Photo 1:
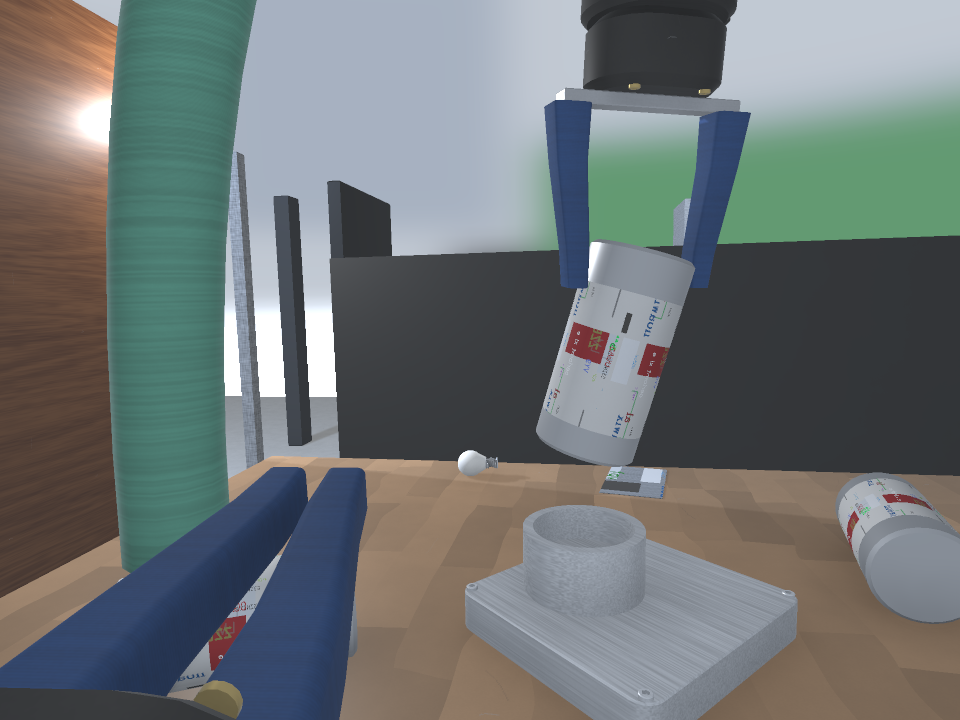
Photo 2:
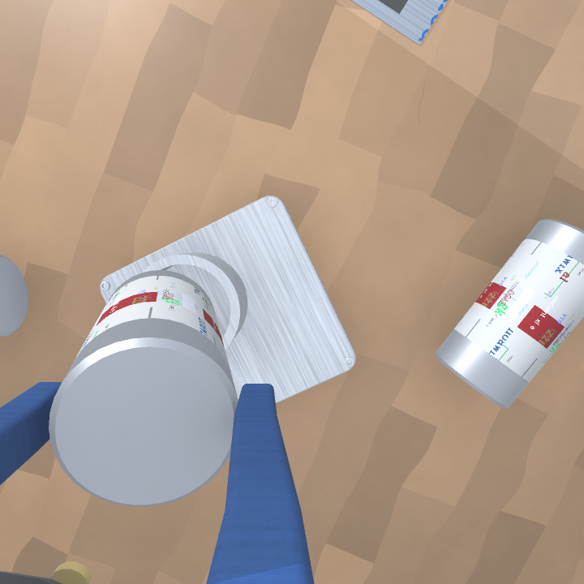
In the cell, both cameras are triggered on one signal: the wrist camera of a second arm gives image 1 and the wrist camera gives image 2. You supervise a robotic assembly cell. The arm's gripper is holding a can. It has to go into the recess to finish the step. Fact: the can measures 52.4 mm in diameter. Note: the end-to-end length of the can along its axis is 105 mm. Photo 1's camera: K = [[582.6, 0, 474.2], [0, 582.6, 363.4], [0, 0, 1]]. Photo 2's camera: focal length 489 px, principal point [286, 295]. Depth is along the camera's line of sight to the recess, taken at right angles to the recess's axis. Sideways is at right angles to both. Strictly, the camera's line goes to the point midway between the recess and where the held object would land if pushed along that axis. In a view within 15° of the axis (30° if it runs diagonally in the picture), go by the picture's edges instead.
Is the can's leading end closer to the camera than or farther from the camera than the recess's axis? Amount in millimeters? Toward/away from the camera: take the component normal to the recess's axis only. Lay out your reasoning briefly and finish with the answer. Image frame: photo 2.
Photo 2: leading end at [161, 322], recess at [183, 311]
Photo 1: leading end at [582, 447], recess at [583, 526]
Let g be the gap along the axis, d the offset away from photo 2's camera, and s the offset downward in photo 2
s ≈ -0.9 mm
In photo 2 it looks 12.1 mm out along the axis: 0.3 g + 0.95 d + 0.01 s = 12.1
In photo 1 it looks 40.2 mm out along the axis: 0.93 g - 0.3 d - 0.23 s = 40.2
Solving: g = 42.8 mm, d = -0.8 mm
So: 0.8 mm closer
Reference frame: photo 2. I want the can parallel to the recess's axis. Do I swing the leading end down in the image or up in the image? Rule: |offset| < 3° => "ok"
down
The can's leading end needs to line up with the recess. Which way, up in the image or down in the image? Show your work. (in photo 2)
Leading end at [161, 322], recess at [183, 311]
Gap along the axis ≈ 43.0 mm
Pushed straight in, it lands at [184, 309]
Its miss has a component of 1.6 px up in the image
Scale that way ≈ 1.75 px/mm
Offset = 1.6 / 1.75 = 0.9 mm
So: down
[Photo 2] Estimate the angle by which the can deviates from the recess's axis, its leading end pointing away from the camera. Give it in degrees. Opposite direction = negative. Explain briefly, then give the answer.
Leading end at [161, 322]
50 mm back along its center line: [156, 358]
If it were straight, that would be at [120, 345]
The difference has a component of 21.2 px closer to the camera
At about 2.49 px/mm, that's 21.2 / 2.49 = 8.5 mm
Its tail end leans asin(8.5 / 50) = 10° that way, so its leading end points farther from the camera
So: 10
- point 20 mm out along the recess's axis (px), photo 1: [583, 490]
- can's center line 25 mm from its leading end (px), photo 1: [596, 403]
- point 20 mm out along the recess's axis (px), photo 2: [174, 316]
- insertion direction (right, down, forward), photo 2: [0.05, -0.12, 0.99]
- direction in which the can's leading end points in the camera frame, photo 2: [-0.21, -0.23, 0.95]
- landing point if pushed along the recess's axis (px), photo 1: [582, 525]
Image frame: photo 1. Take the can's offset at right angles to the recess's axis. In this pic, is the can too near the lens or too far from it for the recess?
Too far
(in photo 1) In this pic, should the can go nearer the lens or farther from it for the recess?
Nearer
